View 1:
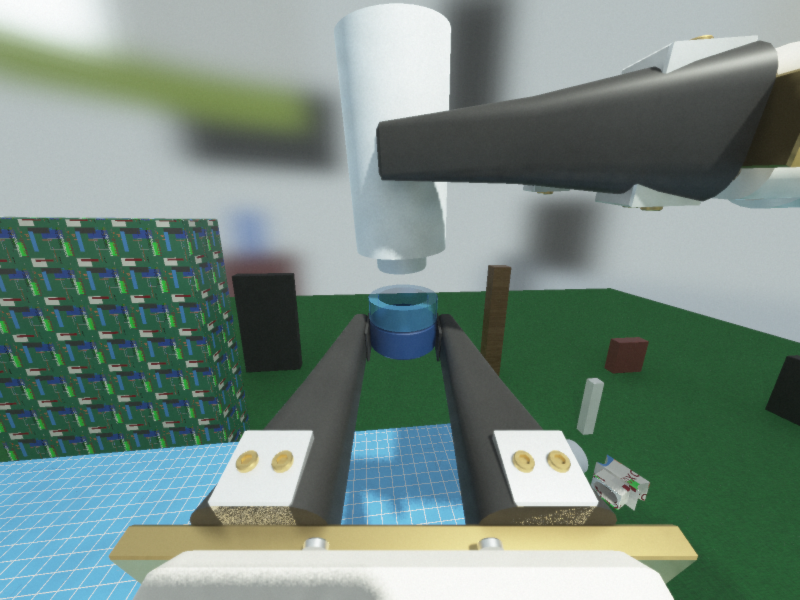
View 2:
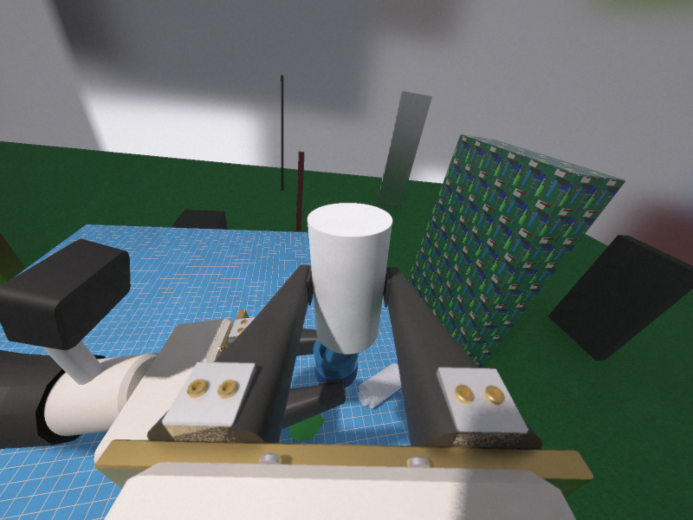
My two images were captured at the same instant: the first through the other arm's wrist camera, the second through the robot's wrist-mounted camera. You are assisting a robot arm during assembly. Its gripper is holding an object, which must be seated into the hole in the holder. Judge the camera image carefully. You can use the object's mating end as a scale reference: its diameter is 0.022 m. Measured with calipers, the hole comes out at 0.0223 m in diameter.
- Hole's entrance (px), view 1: x=403, y=295
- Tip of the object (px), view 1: x=402, y=267
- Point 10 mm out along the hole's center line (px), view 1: x=403, y=274
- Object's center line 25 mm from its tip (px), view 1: x=399, y=209
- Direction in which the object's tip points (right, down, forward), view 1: [0.04, 0.92, 0.39]
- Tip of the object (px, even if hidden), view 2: x=347, y=337
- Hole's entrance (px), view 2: x=336, y=349
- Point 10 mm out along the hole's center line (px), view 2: x=336, y=339
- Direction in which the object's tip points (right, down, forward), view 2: [-0.02, 0.85, 0.53]
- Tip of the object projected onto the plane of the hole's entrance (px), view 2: x=346, y=348
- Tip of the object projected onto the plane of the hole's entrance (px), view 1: x=402, y=290

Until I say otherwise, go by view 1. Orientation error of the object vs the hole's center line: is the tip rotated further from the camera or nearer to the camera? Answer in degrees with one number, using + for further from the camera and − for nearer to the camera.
0.6

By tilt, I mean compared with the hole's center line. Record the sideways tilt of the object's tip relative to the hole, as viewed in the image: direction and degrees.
Right, 2.2°

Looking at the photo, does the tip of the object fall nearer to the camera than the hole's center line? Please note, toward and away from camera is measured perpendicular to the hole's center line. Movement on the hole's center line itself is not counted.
No

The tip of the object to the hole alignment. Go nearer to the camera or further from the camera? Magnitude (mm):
7.0 mm nearer

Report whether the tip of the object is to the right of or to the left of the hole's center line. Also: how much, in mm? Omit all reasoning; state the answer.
0.5 mm left

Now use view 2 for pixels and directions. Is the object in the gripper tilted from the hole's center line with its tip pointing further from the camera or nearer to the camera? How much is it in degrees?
2.2° nearer
